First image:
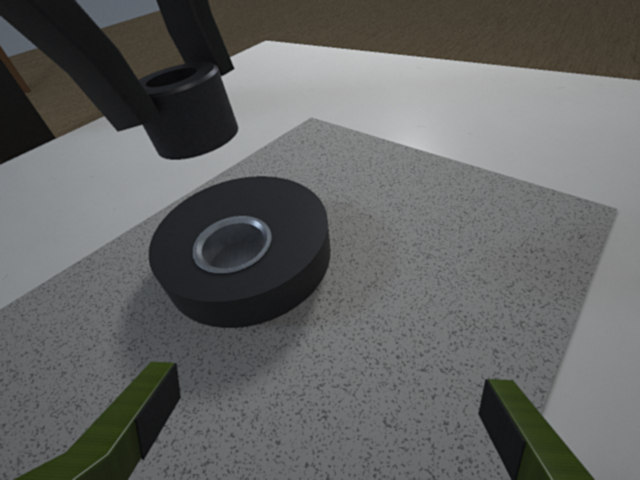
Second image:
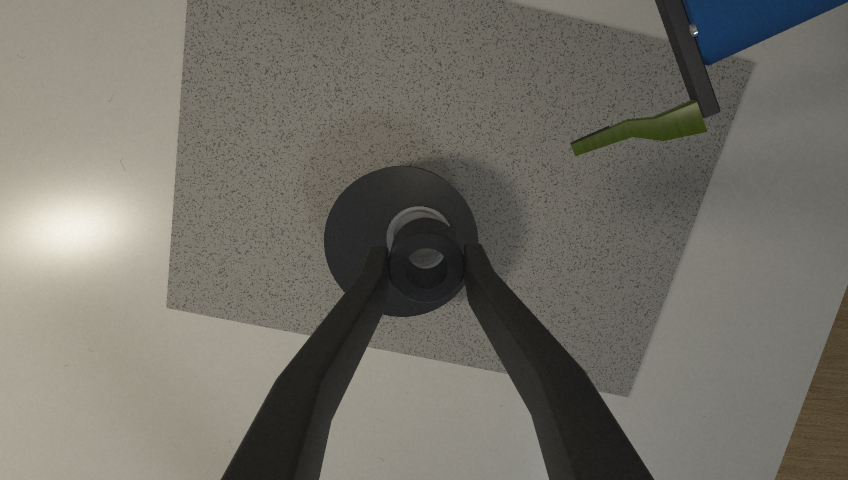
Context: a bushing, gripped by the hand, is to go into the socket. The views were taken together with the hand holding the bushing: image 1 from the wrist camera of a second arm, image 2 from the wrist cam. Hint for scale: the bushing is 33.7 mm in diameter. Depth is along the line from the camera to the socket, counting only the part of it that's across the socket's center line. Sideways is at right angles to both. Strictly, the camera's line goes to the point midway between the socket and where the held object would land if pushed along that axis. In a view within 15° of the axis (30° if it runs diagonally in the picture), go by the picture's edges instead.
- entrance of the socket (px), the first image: x=232, y=241
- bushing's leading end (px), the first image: x=198, y=138
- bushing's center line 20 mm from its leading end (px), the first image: x=176, y=87
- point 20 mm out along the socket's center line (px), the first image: x=221, y=214
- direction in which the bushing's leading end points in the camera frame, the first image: [0.17, 0.72, 0.67]
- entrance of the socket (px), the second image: x=419, y=238
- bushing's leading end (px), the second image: x=425, y=250
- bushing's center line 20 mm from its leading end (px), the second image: x=426, y=265
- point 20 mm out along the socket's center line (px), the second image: x=419, y=245
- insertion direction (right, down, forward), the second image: [0.00, -0.22, 0.98]
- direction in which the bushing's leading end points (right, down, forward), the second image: [-0.01, -0.30, 0.95]
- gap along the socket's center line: 67.3 mm
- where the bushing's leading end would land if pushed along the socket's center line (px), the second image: x=425, y=225
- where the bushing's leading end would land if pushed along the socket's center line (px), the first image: x=240, y=250
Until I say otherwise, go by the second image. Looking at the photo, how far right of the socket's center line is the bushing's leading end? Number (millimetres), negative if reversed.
+3.8
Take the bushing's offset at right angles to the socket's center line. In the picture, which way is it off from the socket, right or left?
right
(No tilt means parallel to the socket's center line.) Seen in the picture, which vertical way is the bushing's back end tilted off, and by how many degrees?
Down, 4.9°
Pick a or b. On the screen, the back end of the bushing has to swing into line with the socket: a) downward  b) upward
b
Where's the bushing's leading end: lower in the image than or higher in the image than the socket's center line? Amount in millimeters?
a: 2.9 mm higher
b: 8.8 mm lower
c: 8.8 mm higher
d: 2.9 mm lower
c
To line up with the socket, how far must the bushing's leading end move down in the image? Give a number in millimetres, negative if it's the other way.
+8.8
